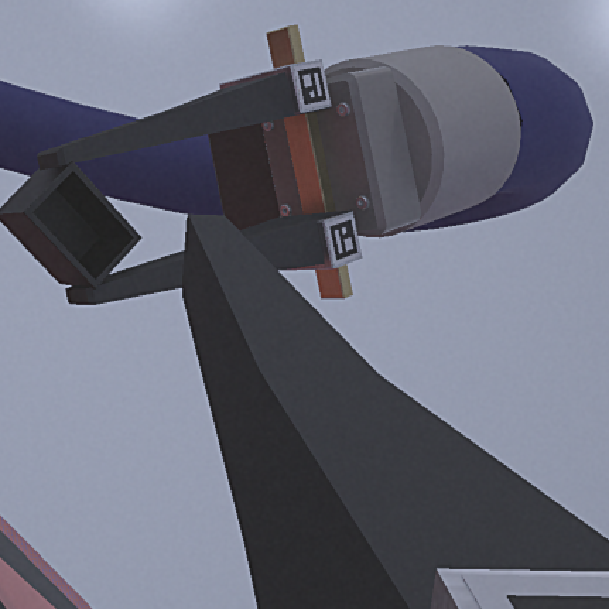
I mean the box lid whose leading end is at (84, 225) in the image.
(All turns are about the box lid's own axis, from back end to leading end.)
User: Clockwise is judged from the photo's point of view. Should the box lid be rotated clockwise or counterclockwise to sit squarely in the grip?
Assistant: Clockwise
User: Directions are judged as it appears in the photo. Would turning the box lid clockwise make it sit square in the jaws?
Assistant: Yes
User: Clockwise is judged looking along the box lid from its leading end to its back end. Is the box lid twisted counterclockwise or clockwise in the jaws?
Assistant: Counterclockwise
